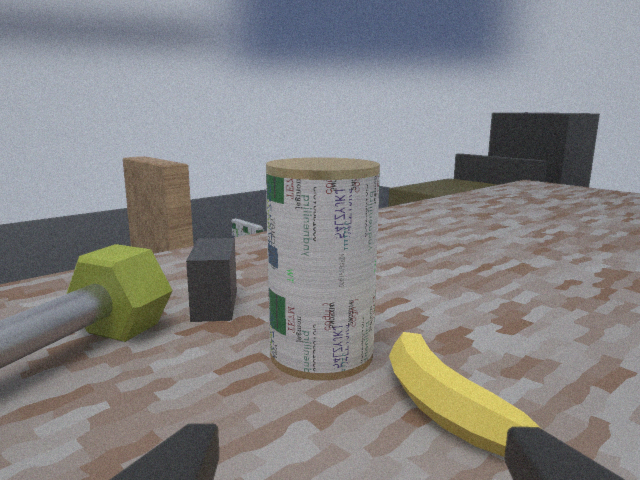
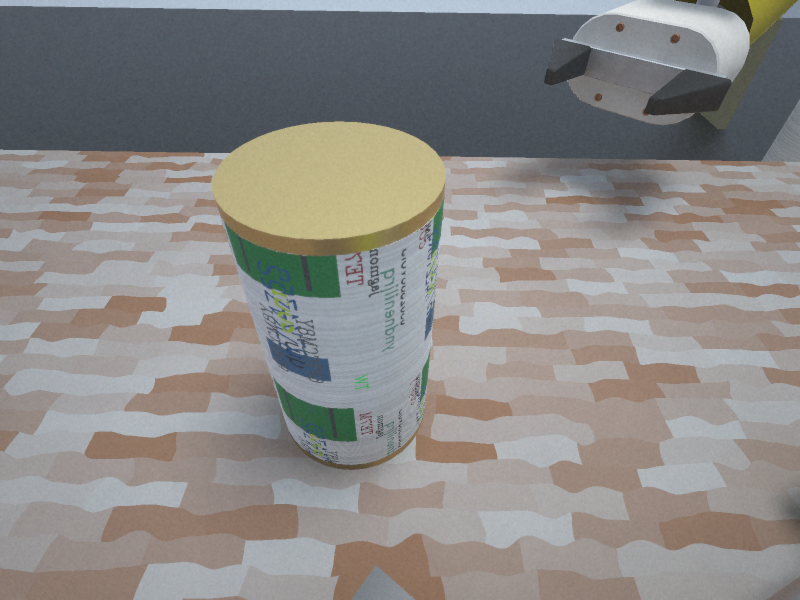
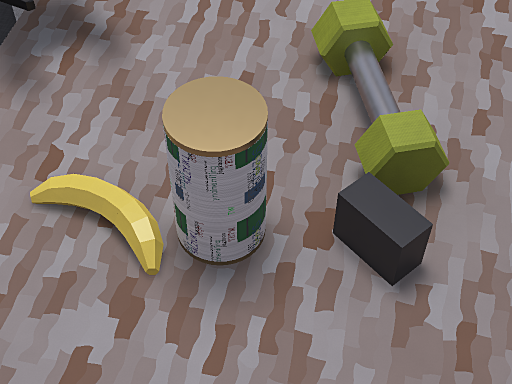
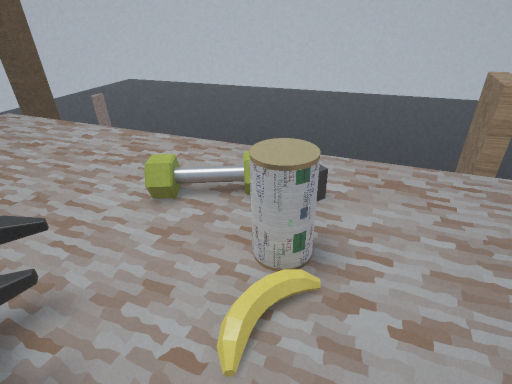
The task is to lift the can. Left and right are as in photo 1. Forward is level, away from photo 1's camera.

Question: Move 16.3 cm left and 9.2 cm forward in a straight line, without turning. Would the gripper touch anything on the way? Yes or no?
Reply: No
